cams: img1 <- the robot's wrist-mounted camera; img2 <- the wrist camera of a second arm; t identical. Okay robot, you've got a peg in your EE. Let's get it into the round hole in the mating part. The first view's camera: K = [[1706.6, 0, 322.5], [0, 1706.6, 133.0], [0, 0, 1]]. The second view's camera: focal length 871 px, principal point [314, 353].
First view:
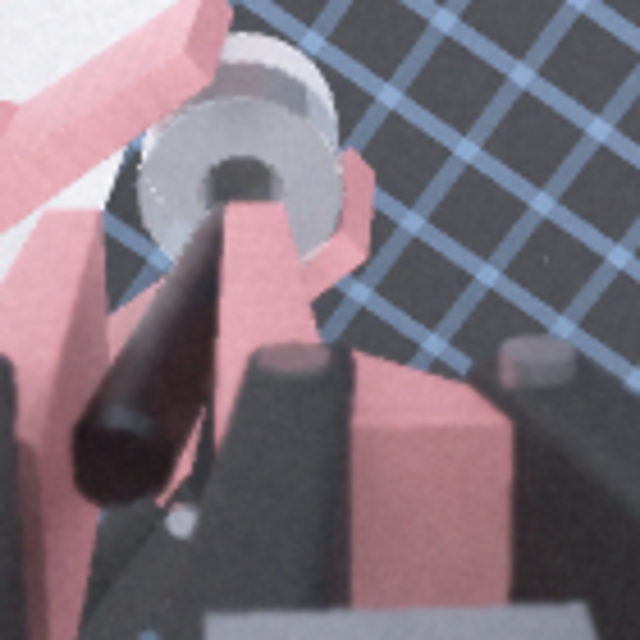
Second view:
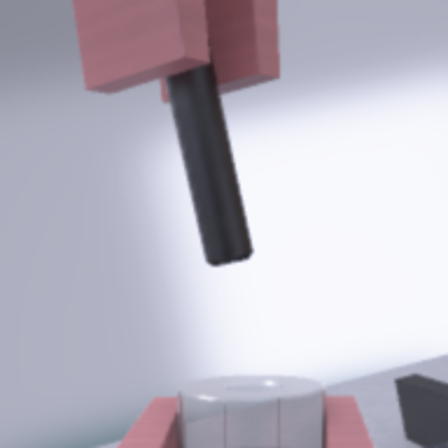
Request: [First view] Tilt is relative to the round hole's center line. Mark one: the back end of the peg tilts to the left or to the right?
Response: left
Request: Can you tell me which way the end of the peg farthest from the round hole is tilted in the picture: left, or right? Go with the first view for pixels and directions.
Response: Left
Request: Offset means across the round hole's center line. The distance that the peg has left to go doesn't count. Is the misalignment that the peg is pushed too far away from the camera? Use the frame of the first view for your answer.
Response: No
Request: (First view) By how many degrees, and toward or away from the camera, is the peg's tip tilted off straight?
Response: 8 degrees, away from the camera.
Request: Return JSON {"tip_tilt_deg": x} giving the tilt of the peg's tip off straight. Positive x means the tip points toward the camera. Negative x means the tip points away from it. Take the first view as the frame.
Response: {"tip_tilt_deg": -8}
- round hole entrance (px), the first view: [240, 194]
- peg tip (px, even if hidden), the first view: [237, 234]
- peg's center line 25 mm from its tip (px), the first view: [196, 313]
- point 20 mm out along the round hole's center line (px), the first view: [239, 271]
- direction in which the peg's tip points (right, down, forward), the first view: [0.10, -0.22, 0.97]
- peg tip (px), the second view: [231, 263]
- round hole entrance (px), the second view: [252, 385]
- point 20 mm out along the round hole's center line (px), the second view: [250, 260]
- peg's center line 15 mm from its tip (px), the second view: [210, 170]
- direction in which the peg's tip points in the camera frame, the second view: [0.20, 0.97, 0.14]
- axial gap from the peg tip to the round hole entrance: 19.5 mm
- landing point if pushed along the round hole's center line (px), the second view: [233, 383]
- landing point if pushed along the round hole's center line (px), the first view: [239, 163]
